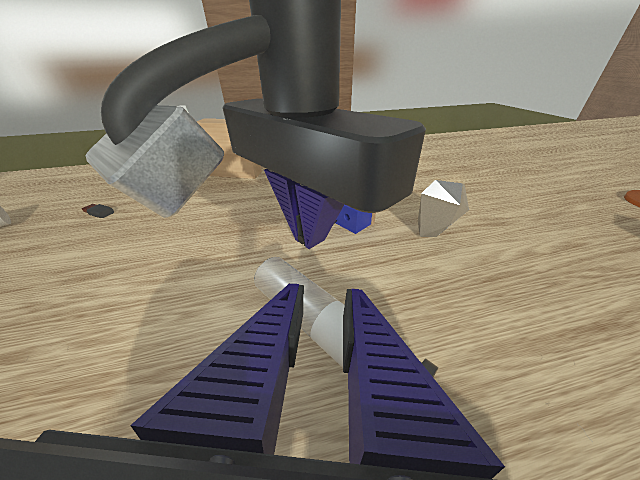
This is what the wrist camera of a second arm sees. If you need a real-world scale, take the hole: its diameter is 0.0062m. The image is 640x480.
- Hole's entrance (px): [346, 217]
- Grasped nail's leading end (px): [337, 219]
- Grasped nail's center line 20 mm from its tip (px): [321, 228]
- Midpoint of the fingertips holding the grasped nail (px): [310, 240]
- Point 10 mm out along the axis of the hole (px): [339, 221]
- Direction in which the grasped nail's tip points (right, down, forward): [0.73, -0.42, 0.53]
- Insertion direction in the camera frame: [0.73, -0.42, 0.54]
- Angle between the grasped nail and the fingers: 90 deg
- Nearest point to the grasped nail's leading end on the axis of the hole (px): [337, 222]
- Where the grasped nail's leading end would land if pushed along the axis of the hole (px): [346, 214]
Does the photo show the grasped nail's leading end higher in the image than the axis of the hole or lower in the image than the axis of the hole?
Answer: Higher
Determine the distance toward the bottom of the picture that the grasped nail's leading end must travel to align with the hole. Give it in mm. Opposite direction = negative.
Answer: 2
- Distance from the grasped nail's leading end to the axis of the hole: 3 mm
